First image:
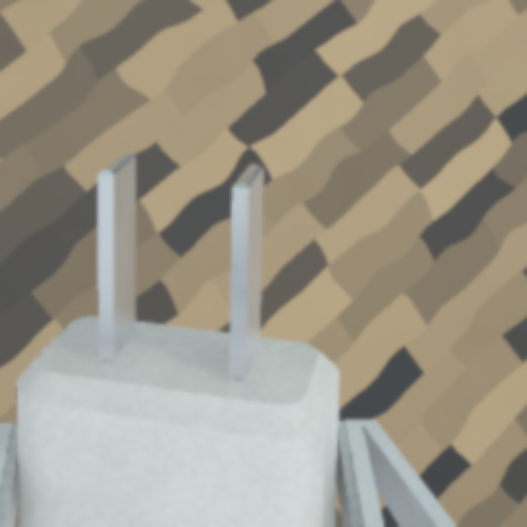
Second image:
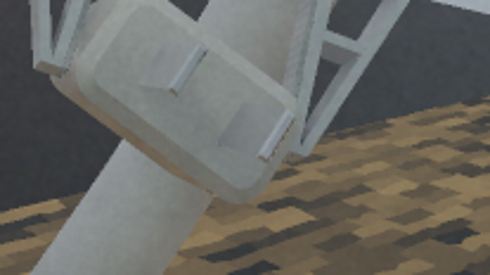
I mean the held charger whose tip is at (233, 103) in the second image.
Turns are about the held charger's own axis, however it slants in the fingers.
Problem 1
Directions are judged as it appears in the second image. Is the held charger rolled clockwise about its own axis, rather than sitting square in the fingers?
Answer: Yes

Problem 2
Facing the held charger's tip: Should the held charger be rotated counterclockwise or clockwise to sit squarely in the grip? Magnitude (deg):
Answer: 16 degrees counterclockwise

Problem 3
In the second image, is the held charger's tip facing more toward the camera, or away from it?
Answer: Toward

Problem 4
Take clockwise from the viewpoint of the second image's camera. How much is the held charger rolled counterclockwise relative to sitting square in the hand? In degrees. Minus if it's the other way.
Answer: -16

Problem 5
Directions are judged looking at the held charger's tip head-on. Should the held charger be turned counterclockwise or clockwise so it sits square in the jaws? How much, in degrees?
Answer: 16 degrees counterclockwise
